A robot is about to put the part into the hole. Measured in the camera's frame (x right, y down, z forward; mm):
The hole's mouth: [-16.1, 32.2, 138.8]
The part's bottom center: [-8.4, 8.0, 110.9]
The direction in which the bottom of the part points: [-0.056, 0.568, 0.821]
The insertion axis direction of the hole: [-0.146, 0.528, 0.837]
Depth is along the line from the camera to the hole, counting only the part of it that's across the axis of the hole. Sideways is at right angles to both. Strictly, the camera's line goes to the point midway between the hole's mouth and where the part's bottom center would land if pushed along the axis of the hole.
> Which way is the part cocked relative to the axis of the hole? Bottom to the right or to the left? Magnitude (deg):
5° right
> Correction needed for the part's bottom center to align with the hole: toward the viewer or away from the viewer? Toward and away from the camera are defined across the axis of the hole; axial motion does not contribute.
toward
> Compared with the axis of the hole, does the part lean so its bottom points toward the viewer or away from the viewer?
toward
